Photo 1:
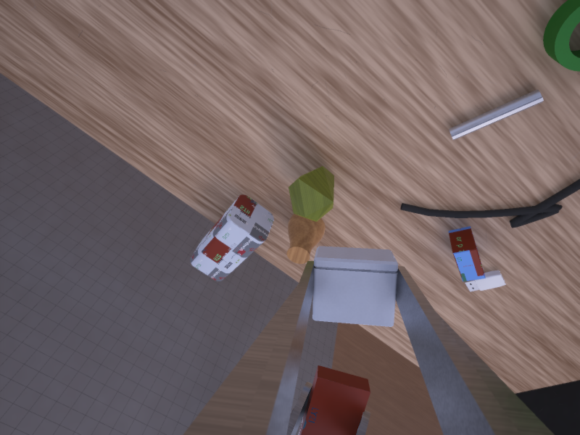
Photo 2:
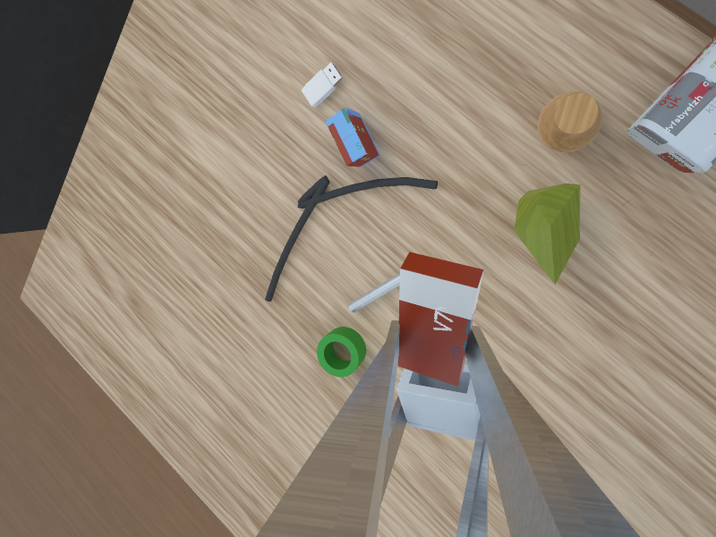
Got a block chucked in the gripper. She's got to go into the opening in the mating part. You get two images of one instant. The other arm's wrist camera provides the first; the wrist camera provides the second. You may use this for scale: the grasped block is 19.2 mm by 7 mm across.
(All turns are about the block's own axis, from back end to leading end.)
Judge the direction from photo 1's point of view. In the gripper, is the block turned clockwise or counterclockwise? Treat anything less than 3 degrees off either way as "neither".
counterclockwise
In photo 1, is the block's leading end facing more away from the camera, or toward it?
toward
